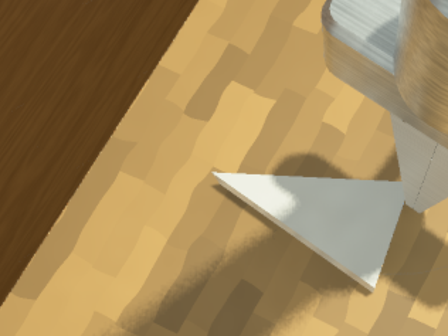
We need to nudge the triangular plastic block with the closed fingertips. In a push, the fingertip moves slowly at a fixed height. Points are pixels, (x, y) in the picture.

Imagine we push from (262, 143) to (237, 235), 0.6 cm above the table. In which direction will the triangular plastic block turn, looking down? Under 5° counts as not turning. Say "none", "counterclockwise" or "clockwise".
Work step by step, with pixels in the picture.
In the picture, it goes mostly down.
The center of mass is at (331, 217).
The push's line passes left of the center of mass.
Pushing down, left of the center of mass, turns it counterclockwise.
Answer: counterclockwise
